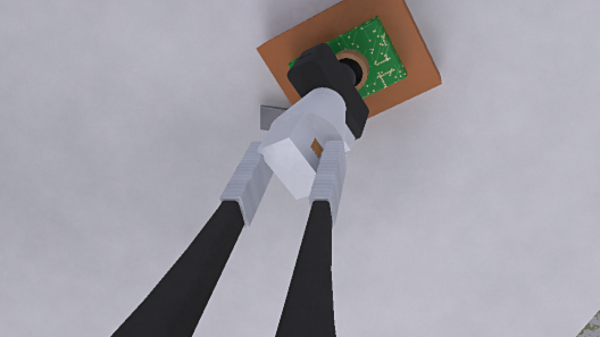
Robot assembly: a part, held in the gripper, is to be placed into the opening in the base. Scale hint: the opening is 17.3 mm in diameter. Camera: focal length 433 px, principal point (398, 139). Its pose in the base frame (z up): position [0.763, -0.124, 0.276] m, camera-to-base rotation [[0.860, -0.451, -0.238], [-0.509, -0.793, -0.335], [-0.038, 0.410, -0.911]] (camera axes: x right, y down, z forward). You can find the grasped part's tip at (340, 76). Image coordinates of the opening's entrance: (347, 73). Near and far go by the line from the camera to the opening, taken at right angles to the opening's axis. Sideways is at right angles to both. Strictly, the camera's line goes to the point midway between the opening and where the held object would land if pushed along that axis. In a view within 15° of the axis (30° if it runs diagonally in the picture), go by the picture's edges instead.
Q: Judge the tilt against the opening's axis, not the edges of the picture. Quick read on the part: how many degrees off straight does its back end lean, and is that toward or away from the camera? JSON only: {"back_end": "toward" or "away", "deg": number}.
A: {"back_end": "away", "deg": 12}
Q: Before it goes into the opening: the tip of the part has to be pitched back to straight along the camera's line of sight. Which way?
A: Away from the lens
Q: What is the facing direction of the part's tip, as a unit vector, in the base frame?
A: [0.17, 0.12, -0.98]
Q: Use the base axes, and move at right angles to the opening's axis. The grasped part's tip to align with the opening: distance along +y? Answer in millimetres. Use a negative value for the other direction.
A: -2.8
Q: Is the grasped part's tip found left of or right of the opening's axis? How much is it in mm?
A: 2.3 mm left
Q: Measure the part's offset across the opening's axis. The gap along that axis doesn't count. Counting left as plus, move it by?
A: -2.3 mm
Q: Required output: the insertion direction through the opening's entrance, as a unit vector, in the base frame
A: [0.00, 0.00, -1.00]
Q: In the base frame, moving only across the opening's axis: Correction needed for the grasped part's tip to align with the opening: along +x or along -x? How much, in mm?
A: 0.2 mm -x
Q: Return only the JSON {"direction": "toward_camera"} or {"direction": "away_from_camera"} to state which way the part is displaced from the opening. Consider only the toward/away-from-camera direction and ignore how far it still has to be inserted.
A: {"direction": "toward_camera"}
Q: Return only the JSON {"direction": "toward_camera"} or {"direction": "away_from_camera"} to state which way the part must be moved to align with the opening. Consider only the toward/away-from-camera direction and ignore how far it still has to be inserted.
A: {"direction": "away_from_camera"}
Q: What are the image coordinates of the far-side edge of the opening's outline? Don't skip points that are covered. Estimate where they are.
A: (340, 86)
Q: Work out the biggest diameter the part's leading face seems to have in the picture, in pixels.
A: 30
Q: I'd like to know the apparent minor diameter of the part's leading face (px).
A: 26
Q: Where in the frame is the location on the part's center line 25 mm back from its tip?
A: (328, 100)
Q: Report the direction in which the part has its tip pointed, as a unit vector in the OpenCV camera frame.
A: [0.12, -0.57, 0.81]
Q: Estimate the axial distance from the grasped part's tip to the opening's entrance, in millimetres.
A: 14.9
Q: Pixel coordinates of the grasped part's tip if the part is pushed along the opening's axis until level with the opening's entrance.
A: (344, 68)
